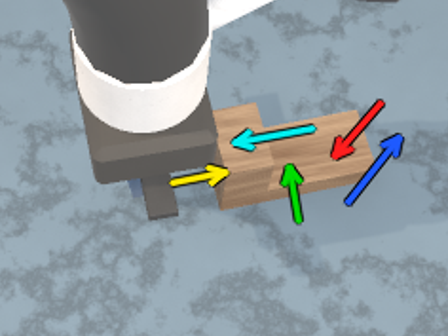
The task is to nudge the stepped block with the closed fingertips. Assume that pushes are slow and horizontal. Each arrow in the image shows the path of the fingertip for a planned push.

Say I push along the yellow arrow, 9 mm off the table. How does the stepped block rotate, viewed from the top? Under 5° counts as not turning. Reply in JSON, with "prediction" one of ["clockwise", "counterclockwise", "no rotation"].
{"prediction": "no rotation"}
